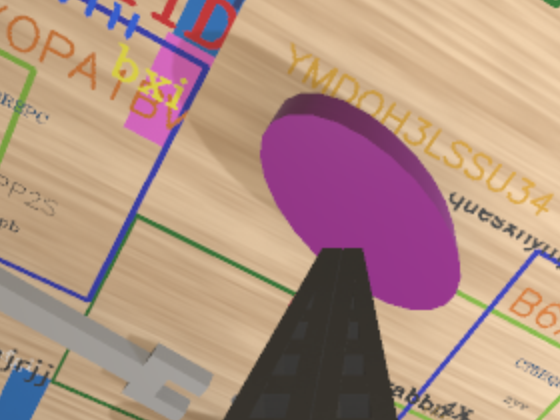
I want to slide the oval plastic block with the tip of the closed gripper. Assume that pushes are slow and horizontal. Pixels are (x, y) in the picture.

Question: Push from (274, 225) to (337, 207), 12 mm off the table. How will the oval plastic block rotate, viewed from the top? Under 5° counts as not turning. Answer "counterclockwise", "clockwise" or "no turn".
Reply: no turn
